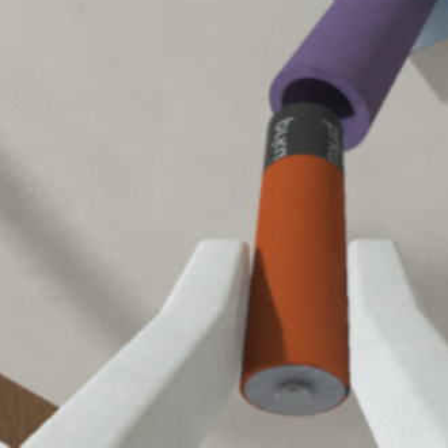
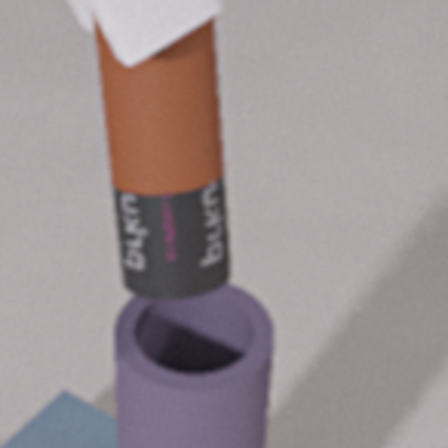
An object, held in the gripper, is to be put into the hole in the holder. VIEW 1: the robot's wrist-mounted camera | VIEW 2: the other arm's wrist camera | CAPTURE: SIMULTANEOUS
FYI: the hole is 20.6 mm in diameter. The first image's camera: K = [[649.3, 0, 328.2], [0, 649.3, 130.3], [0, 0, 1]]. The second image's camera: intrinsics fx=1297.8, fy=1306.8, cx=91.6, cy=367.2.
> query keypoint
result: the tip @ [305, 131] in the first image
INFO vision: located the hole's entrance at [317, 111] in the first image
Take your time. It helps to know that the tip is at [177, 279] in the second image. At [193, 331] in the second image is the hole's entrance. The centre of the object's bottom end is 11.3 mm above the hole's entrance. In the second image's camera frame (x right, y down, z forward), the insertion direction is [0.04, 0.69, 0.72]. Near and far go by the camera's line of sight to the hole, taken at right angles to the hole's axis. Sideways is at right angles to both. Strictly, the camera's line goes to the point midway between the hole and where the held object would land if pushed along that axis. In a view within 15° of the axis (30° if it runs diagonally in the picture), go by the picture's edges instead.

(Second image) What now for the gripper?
Swing the object's rear end 5 degrees right and 21 degrees closer to the camera, pivoting on its tip. Shift the object 3 mm right. Then push it straight in.
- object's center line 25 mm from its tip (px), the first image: [302, 209]
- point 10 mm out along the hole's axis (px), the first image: [302, 135]
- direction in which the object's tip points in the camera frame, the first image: [0.00, -0.66, 0.76]
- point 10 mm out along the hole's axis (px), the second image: [194, 288]
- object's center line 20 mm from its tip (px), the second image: [166, 162]
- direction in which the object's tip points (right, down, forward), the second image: [0.11, 0.90, 0.43]
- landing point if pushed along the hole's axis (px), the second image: [176, 328]
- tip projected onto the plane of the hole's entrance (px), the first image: [322, 104]
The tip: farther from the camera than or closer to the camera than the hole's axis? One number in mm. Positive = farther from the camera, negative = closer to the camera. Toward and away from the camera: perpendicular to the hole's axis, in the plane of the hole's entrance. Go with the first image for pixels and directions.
-3
